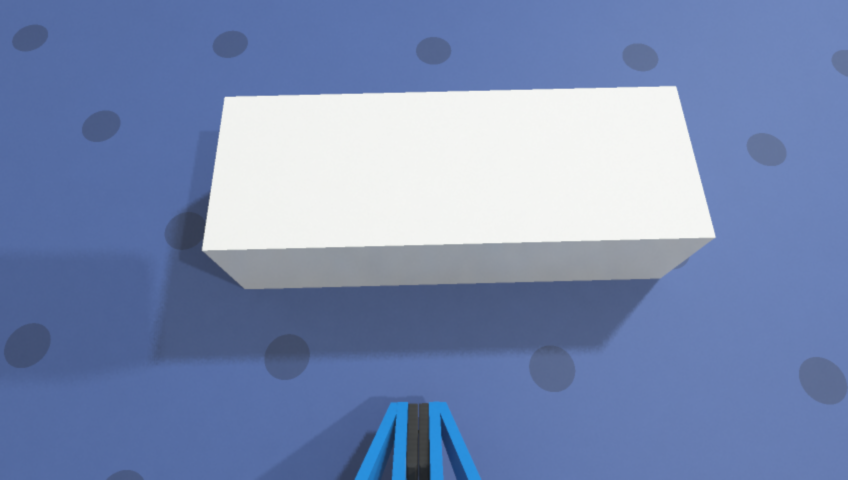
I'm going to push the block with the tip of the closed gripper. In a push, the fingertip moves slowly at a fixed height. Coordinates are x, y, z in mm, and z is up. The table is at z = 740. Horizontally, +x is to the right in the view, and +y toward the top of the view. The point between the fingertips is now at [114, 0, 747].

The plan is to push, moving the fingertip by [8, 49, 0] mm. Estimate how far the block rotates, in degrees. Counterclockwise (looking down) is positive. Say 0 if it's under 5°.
0

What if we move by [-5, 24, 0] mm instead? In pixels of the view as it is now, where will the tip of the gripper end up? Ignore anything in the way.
[400, 307]
